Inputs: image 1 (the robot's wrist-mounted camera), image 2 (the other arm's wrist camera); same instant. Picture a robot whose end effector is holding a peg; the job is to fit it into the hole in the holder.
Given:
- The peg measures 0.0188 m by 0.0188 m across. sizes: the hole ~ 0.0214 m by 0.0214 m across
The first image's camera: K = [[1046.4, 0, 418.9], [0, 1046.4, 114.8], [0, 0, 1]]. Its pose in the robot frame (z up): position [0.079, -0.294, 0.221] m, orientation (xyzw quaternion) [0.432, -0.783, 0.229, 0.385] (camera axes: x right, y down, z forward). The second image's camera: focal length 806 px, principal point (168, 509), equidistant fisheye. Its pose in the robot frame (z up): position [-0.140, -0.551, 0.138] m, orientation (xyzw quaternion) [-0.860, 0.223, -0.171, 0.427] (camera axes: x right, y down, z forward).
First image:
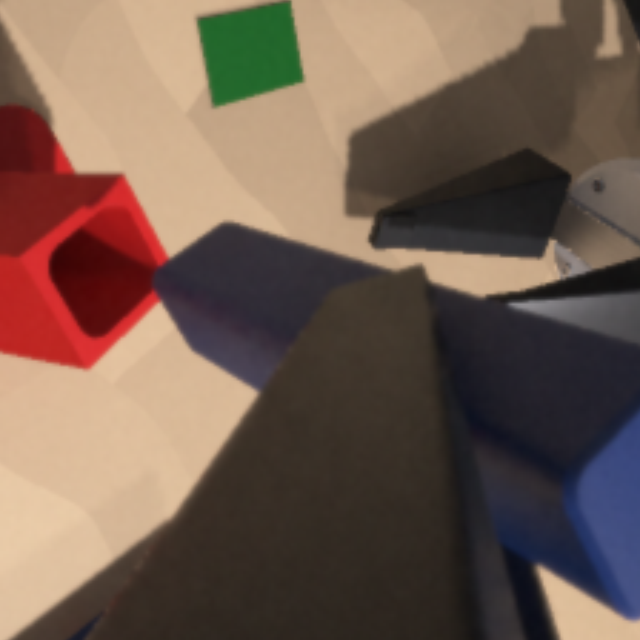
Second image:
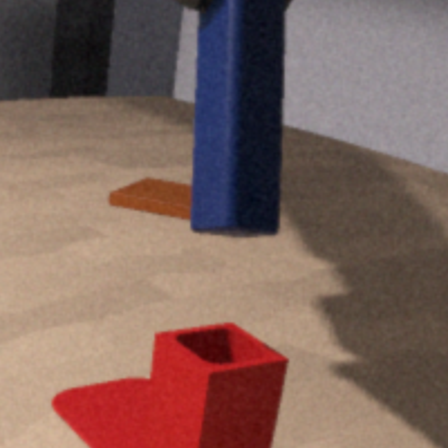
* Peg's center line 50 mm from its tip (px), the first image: (353, 349)
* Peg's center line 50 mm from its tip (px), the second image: (240, 55)
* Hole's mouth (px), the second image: (221, 345)
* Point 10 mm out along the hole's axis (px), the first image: (139, 273)
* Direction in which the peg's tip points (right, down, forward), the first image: [-0.54, -0.03, 0.84]
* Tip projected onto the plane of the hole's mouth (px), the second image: (218, 343)
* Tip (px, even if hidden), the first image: (214, 286)
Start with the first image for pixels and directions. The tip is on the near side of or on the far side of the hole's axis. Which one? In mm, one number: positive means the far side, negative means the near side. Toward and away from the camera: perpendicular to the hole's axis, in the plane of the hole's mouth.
-1.0
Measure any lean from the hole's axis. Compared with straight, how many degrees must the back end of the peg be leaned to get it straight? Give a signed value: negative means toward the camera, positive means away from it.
+19.4°
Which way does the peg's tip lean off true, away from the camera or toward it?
Away
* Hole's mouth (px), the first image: (106, 270)
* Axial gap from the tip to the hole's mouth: 32.3 mm
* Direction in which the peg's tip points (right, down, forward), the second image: [-0.04, 0.96, 0.26]
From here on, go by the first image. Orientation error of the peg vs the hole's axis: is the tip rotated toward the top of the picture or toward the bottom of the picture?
Up
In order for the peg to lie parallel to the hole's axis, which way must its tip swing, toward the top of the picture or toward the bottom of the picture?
Down
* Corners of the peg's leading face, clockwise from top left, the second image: (189, 232), (228, 229), (279, 236), (239, 237)
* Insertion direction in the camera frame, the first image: [-0.80, 0.03, 0.60]
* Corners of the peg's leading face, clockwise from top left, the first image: (150, 276), (230, 219), (275, 296), (198, 354)
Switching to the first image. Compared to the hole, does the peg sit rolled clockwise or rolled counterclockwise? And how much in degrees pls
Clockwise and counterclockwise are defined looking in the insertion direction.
0.0 deg
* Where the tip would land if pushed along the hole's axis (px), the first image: (101, 274)
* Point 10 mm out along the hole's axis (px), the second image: (226, 312)
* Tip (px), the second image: (234, 234)
